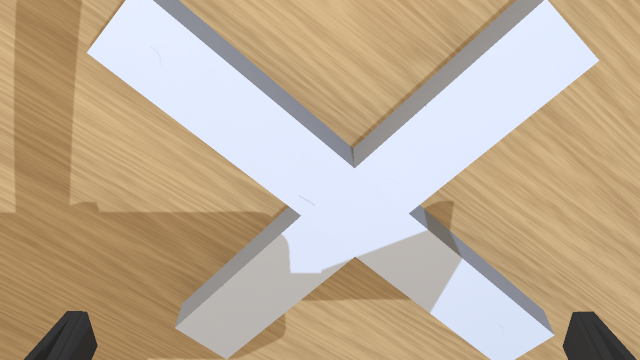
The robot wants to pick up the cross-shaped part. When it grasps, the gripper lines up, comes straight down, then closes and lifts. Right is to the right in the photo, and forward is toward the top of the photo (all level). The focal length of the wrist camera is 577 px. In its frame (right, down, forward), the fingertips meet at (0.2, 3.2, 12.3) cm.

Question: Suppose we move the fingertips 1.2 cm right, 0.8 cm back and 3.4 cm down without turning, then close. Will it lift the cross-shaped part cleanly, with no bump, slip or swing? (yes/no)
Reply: no
